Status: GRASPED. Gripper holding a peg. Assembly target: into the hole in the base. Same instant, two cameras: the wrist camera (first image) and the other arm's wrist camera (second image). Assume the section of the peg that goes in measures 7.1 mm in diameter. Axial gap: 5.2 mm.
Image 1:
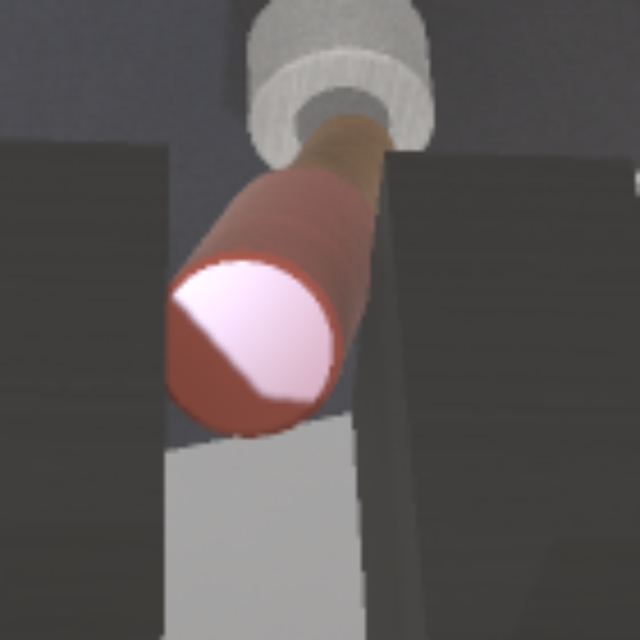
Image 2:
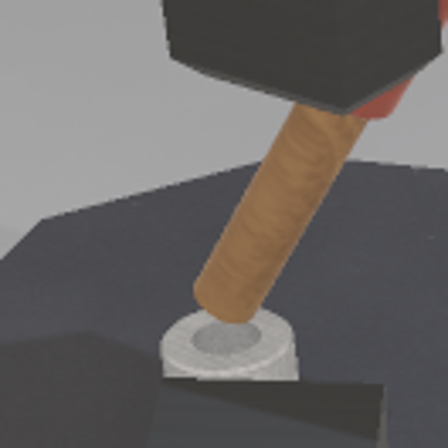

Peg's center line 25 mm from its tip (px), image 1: (312, 226)
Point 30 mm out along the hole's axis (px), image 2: (188, 81)
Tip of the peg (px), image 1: (350, 159)
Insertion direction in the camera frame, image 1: [0.01, -0.72, 0.70]
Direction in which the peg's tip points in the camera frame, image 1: [0.18, -0.26, 0.95]
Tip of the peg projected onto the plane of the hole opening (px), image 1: (347, 116)
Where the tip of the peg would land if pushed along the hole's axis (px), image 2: (230, 340)
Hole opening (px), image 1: (342, 124)

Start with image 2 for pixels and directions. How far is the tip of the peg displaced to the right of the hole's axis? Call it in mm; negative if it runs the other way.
0.4
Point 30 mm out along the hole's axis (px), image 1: (361, 406)

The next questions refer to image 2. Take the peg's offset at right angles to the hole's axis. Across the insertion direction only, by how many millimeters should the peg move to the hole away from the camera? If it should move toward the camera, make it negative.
+0.9 mm
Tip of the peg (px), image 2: (224, 299)

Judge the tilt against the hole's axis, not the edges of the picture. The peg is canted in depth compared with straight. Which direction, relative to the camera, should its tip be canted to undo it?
Toward the camera

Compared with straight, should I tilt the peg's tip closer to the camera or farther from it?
Closer to the camera.
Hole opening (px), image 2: (226, 337)

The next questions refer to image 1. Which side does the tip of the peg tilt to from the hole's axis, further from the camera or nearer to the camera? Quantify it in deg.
31 degrees further
